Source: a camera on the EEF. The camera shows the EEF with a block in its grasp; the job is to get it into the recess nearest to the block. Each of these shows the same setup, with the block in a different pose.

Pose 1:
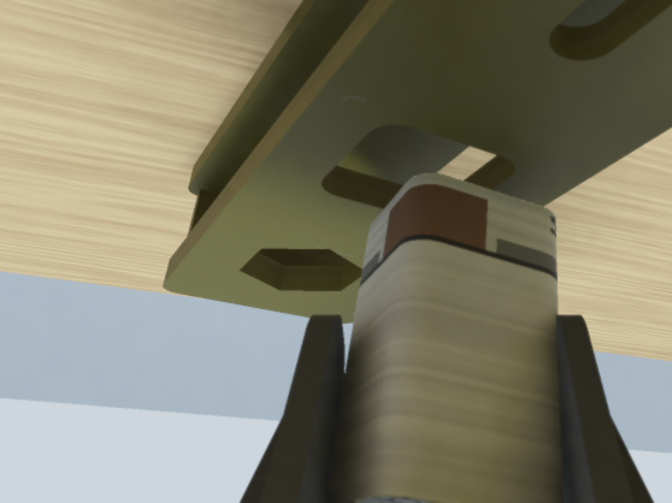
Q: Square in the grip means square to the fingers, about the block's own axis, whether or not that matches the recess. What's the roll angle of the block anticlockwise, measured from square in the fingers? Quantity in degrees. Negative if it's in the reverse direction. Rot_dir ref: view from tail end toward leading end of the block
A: -25
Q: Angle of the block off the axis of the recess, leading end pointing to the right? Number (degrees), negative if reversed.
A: 5

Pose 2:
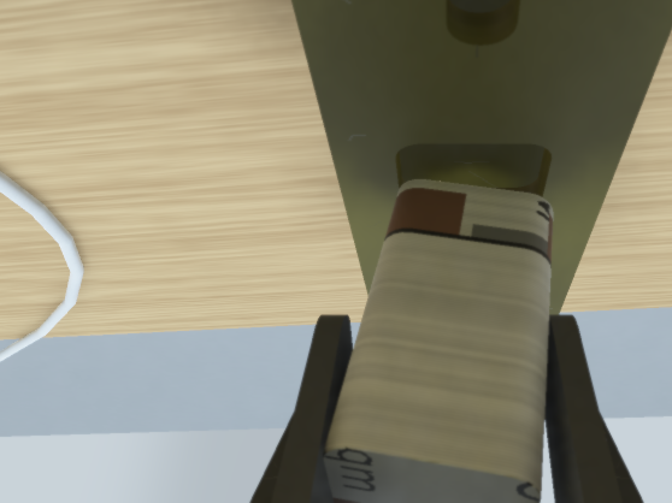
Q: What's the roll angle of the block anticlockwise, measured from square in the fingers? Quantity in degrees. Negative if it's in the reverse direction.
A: -1
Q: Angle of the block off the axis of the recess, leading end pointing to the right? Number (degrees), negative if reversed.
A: 8

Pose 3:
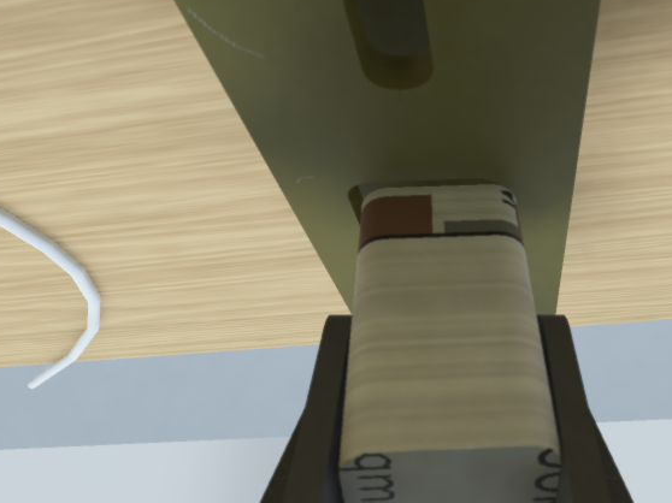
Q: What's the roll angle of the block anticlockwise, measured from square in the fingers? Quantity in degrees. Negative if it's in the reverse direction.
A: 0
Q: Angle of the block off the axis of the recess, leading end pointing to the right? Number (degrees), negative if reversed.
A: -2

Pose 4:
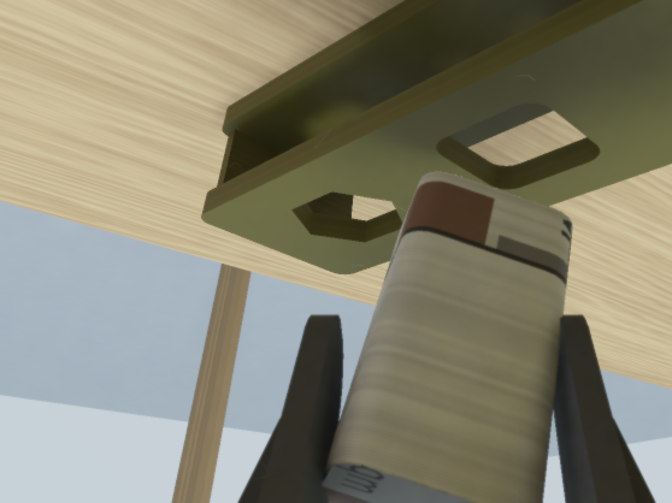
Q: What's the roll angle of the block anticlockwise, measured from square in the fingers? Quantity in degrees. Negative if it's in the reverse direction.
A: -14
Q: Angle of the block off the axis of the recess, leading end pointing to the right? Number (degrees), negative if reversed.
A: 12

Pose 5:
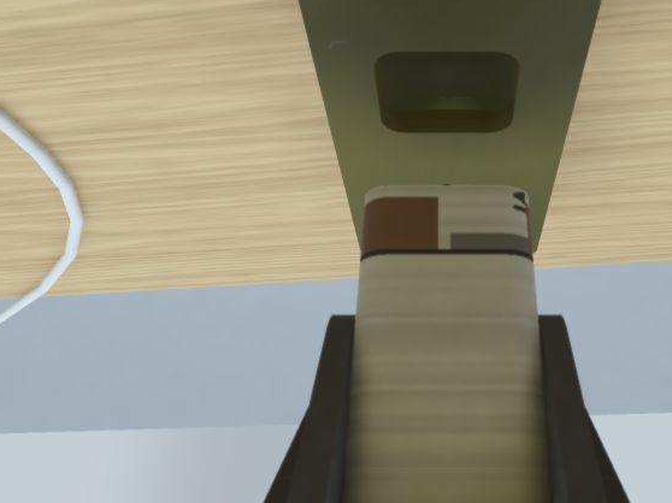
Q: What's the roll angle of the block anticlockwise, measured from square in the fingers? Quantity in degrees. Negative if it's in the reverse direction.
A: 0
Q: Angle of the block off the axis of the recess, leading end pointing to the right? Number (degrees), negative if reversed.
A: 0

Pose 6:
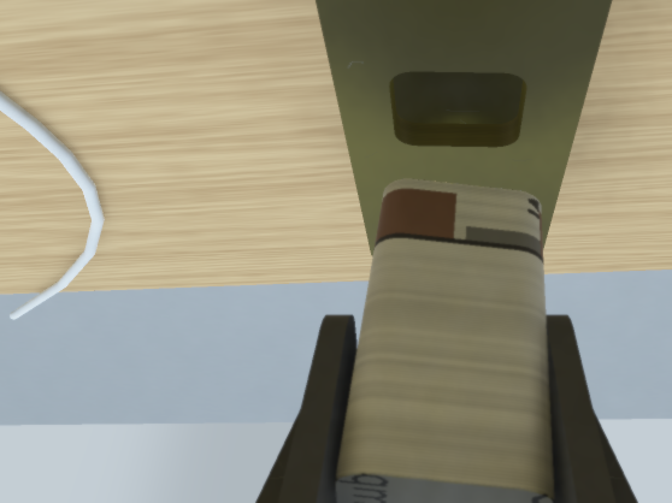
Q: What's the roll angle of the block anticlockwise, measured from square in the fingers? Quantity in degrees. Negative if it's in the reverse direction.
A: -5
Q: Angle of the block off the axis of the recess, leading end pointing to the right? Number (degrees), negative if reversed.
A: 3

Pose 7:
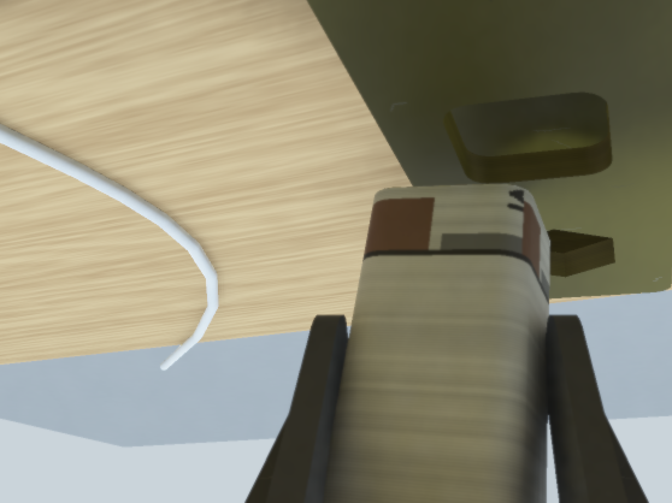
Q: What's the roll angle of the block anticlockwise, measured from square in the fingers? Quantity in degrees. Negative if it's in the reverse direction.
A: 16
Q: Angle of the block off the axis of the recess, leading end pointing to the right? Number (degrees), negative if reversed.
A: 5
